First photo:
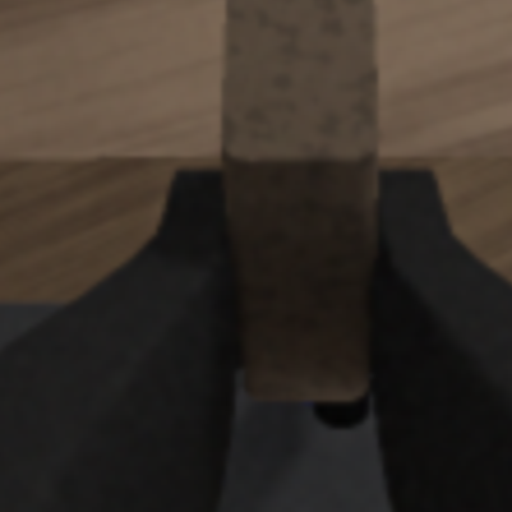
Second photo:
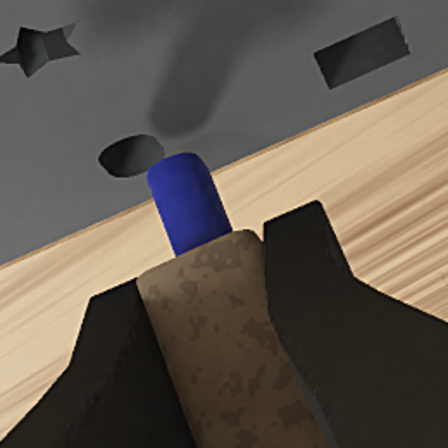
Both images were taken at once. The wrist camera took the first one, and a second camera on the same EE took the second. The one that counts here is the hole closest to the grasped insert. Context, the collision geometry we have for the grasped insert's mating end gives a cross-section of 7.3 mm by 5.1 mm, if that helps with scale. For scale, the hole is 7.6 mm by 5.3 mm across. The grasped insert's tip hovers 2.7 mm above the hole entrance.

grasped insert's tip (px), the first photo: [307, 369]
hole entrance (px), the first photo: [341, 392]
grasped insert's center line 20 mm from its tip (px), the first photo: [304, 237]
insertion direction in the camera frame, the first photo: [0.00, 0.59, 0.81]
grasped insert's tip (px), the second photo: [177, 172]
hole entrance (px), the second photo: [132, 156]
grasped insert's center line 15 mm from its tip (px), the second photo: [236, 325]
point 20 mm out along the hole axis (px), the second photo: [207, 363]
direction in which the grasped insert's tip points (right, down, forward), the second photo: [-0.34, -0.88, 0.33]
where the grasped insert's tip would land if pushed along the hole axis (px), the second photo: [167, 145]
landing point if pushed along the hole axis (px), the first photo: [307, 384]
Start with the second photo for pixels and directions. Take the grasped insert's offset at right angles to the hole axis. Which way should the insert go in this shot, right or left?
It should go left.
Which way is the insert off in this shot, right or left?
It's off to the right.
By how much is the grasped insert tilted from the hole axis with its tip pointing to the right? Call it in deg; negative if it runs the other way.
-1
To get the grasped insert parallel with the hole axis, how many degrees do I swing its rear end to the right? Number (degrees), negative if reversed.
-1
